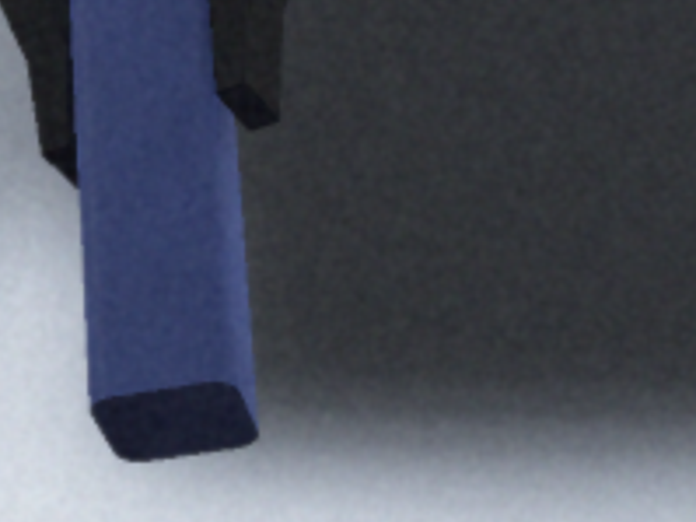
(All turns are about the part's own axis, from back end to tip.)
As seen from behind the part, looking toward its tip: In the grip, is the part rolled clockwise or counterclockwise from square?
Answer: counterclockwise

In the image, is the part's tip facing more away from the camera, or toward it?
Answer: toward
